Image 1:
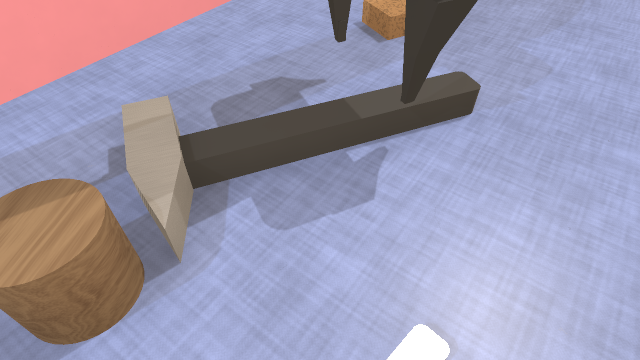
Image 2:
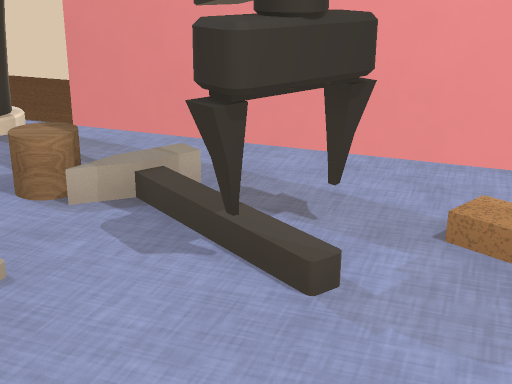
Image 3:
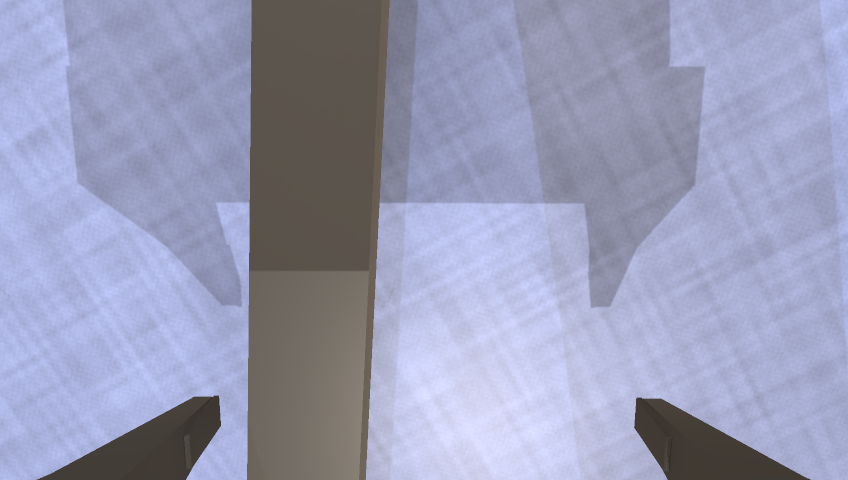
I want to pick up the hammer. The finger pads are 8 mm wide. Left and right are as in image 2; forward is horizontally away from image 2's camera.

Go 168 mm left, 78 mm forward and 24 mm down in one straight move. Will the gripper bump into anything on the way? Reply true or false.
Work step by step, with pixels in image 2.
Path of the gripper's tip: [286, 197] to [83, 192]
Height above the table: 34 mm to 9 mm
After 138 mm, a finger hits the hammer at [176, 172].
Answer: true
